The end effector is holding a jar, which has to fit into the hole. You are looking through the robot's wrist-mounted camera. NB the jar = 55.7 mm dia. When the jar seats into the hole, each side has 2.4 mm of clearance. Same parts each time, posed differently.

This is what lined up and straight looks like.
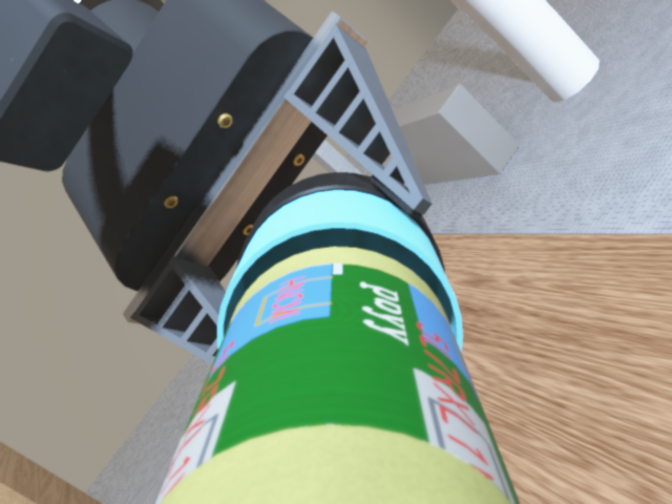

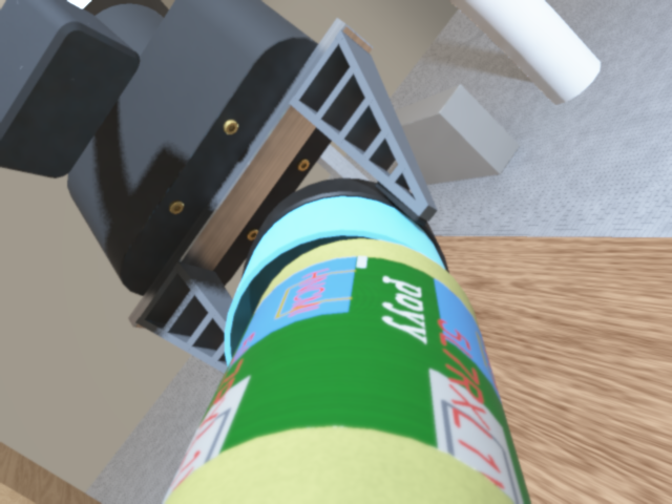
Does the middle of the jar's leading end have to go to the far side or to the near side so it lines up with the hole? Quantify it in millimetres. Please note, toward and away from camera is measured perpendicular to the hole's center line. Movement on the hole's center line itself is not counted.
Far side, 4.1 mm
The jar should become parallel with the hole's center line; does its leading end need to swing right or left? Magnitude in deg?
Left, 4°
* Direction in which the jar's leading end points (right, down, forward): [0.08, -0.32, 0.95]

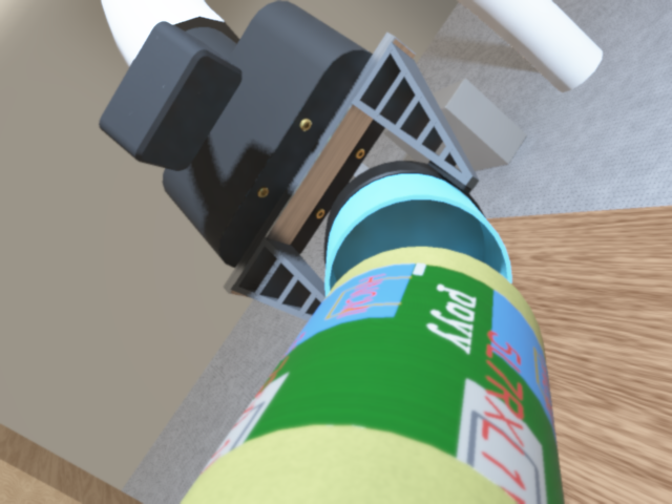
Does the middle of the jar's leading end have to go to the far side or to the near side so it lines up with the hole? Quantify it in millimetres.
Far side, 7.1 mm
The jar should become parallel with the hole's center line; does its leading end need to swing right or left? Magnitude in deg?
Left, 13°
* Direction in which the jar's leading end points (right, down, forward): [0.24, -0.29, 0.93]

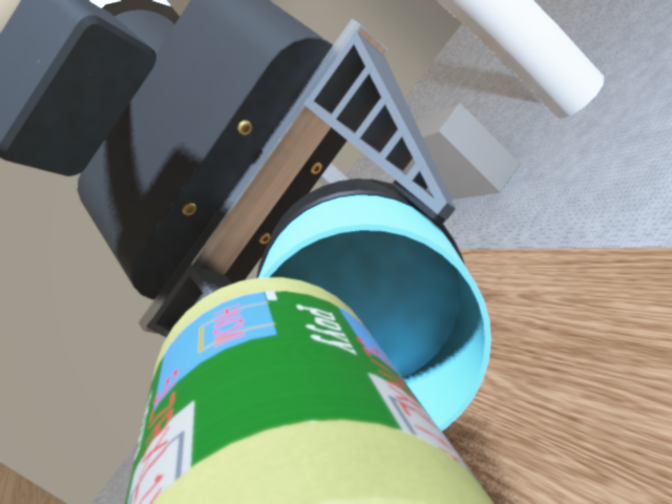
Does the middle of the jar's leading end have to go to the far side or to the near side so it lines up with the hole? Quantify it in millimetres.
Near side, 10.0 mm
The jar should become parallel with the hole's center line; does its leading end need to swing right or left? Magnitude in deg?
Right, 11°
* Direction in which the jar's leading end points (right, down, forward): [-0.18, -0.20, 0.96]

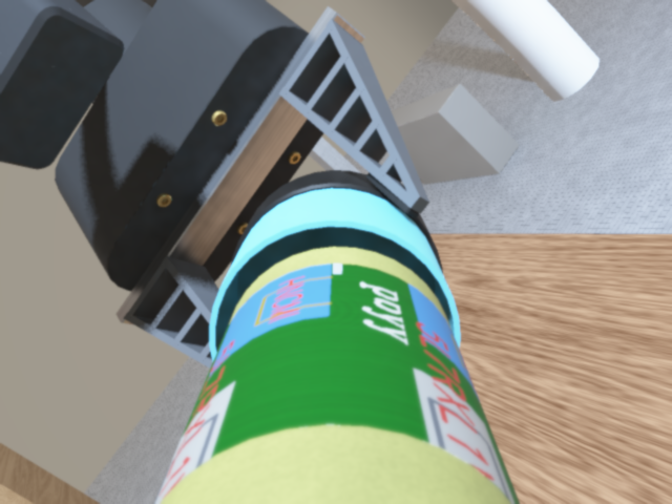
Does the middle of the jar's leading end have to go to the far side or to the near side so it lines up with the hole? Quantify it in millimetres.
Near side, 1.2 mm
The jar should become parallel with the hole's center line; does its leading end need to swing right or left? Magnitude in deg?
0°
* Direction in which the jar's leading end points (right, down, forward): [0.01, -0.29, 0.96]

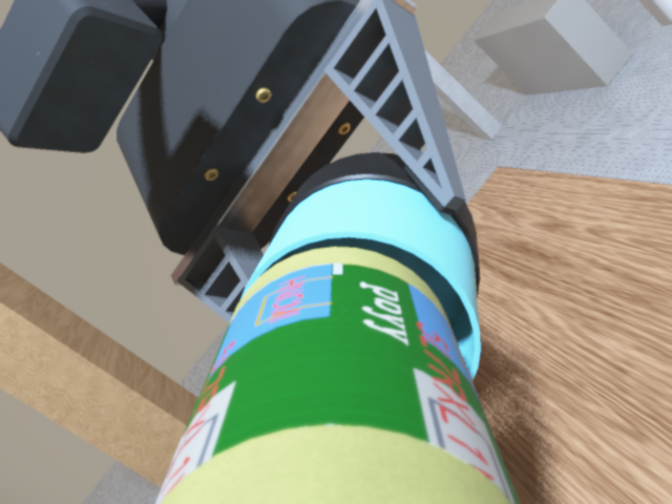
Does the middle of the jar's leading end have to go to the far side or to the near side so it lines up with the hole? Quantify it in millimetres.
Far side, 1.1 mm
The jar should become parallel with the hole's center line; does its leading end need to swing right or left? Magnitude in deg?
Right, 6°
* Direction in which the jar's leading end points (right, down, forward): [0.01, -0.29, 0.96]

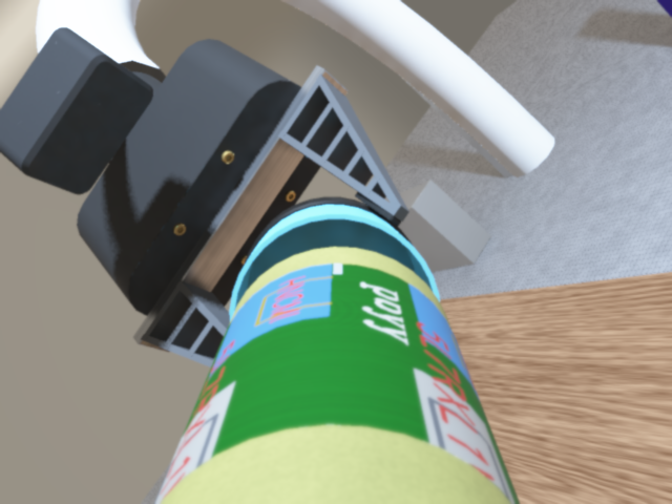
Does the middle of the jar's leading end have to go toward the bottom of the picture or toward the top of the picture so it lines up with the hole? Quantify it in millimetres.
Down, 0.1 mm
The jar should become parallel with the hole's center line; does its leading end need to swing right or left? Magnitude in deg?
Left, 2°
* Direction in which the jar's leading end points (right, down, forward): [0.01, -0.29, 0.96]

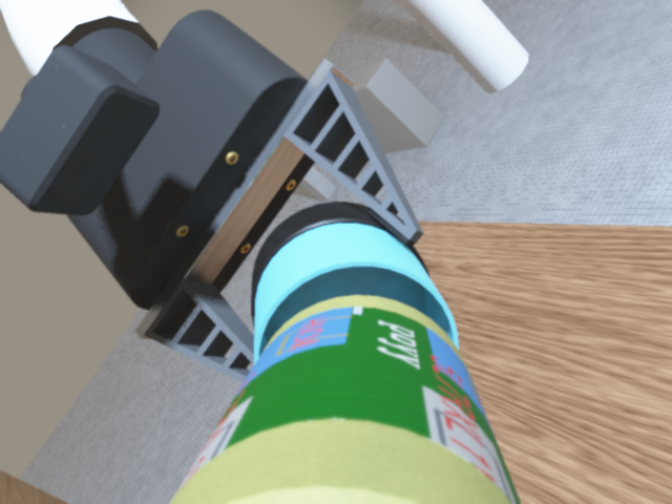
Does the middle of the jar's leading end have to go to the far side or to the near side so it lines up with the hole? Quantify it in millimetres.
Far side, 7.7 mm
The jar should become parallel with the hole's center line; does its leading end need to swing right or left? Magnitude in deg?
Left, 7°
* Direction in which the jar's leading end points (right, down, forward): [0.07, -0.14, 0.99]
